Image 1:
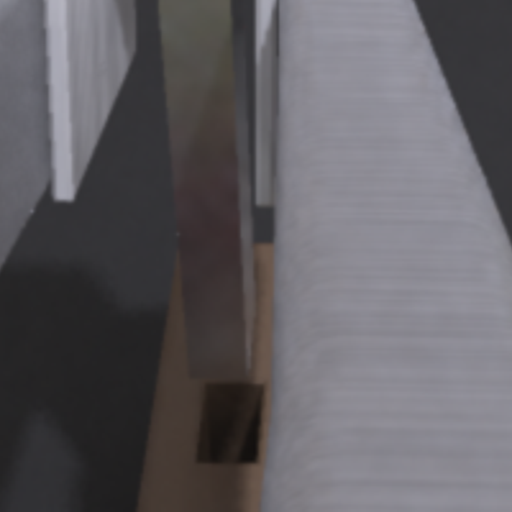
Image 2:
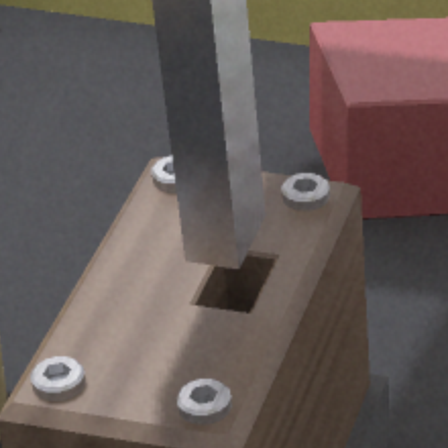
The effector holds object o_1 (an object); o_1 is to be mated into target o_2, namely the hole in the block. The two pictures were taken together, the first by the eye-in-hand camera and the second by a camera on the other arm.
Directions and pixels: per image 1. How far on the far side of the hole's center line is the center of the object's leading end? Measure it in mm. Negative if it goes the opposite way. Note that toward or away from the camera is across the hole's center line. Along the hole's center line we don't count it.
+3.6

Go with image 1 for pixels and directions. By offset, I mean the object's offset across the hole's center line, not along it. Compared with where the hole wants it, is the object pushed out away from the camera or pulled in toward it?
Pushed out

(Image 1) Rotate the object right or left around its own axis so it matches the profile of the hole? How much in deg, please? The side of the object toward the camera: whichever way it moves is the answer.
0°

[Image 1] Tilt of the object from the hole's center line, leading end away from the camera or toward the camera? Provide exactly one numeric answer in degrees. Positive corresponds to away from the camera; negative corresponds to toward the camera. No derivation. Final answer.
0

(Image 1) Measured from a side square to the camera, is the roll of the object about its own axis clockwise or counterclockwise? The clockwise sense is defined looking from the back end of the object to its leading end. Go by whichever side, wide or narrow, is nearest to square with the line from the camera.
clockwise
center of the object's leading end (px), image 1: (222, 341)
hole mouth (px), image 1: (230, 419)
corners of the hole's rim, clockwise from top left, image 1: (204, 379), (263, 381), (257, 461), (195, 460)
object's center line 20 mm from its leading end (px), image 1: (215, 213)
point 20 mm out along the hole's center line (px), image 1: (223, 299)
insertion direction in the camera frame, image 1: [-0.01, 0.83, 0.56]
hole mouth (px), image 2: (235, 279)
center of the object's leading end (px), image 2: (226, 238)
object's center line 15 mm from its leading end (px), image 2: (214, 129)
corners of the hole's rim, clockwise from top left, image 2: (221, 248), (275, 256), (249, 310), (193, 302)
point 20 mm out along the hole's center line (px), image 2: (220, 140)
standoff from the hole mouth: 8.9 mm
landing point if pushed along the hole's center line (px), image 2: (232, 298)
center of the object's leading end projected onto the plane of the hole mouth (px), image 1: (226, 393)

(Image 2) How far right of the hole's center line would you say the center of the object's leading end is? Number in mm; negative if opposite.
-0.5

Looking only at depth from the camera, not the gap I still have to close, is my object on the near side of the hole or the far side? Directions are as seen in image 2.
It's on the near side.

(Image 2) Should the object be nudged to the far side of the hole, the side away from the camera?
Yes
